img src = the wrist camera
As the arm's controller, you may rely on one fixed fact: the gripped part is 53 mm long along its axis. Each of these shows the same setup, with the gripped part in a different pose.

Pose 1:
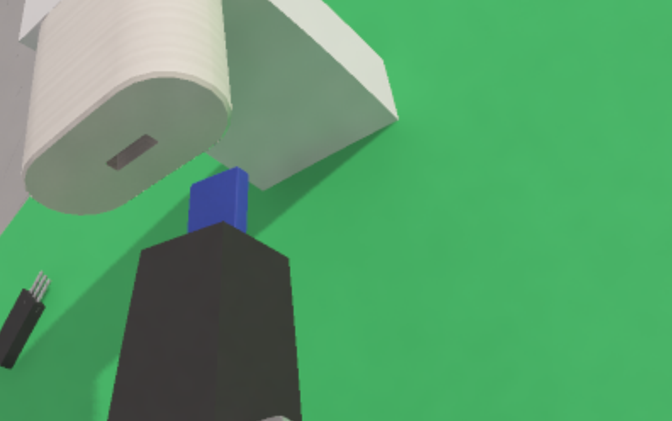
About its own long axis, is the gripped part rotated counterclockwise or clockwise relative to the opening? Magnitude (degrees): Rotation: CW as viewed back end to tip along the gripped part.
clockwise, 1°

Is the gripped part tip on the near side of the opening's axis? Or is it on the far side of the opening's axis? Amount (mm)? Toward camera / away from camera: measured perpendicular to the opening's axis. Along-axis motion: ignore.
near side, 4.7 mm

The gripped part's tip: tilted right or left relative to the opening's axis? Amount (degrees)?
right, 5°
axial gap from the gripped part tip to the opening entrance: 9.6 mm

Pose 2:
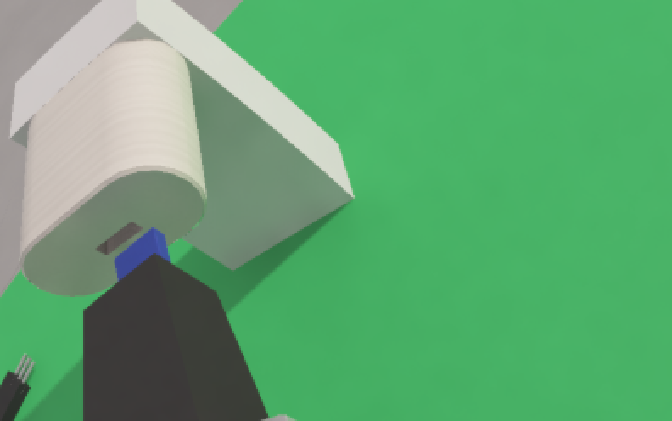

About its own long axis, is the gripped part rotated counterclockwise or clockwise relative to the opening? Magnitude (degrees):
clockwise, 2°

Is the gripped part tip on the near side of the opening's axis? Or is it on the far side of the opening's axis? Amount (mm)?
near side, 7.1 mm

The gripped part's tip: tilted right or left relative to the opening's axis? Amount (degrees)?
left, 6°
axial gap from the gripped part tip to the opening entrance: 8.0 mm

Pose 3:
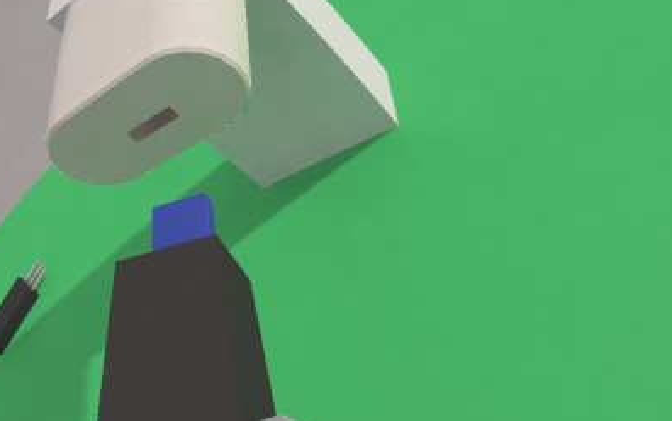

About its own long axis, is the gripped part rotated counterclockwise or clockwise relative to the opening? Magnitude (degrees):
clockwise, 17°

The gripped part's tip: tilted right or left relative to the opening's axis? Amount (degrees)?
left, 3°
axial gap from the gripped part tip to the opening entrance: 17.0 mm

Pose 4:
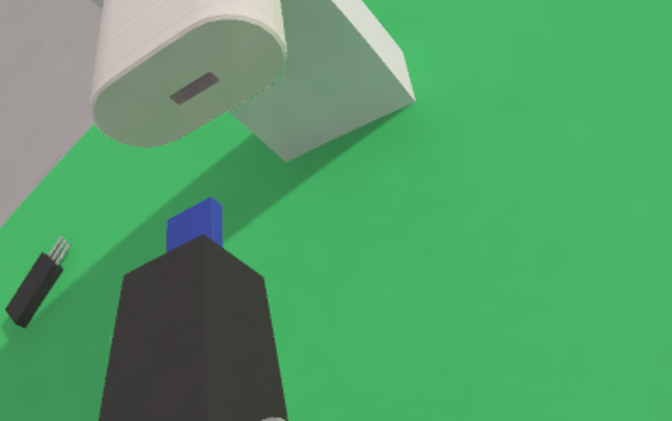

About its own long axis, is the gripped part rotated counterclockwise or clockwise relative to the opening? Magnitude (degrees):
0°

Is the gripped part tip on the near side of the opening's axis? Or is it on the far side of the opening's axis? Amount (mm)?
0.0 mm

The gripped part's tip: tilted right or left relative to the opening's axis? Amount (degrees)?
0°
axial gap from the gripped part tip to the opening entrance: 28.2 mm
